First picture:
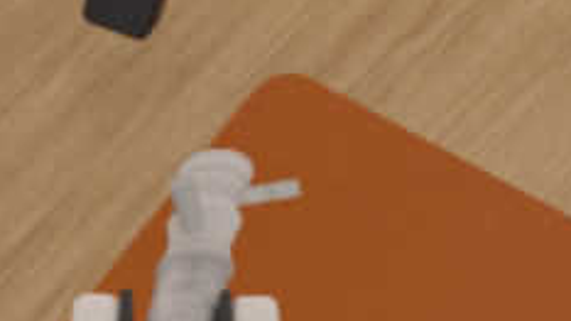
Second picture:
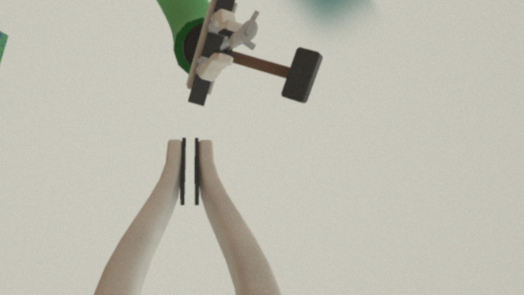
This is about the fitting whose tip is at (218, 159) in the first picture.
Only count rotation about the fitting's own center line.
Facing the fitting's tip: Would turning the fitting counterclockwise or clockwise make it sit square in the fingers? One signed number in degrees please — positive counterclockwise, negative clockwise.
16

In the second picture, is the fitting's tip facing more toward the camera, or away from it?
toward
